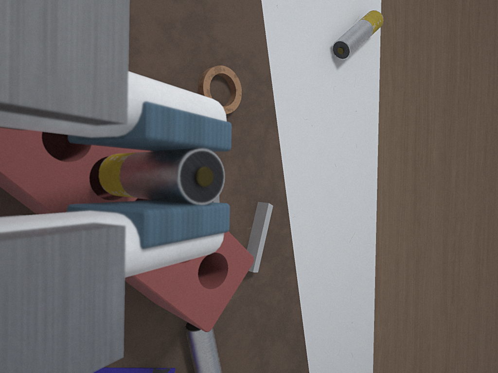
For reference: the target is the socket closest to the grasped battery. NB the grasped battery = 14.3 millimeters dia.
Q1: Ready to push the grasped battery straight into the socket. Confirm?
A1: Not yet. Shift the grasped battery 1.4 mm down in the image. Then guide it straight in.
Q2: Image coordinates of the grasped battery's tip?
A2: [119, 174]
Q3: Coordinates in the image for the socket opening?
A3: [111, 178]
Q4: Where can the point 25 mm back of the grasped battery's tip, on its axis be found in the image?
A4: [154, 175]
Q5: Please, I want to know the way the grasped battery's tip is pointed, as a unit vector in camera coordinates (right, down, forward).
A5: [-0.66, -0.03, 0.75]
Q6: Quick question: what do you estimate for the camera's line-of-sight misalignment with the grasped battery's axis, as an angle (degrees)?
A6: 23
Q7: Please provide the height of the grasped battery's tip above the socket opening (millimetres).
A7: 5.5
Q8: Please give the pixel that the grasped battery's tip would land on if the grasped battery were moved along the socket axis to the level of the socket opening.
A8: [113, 174]
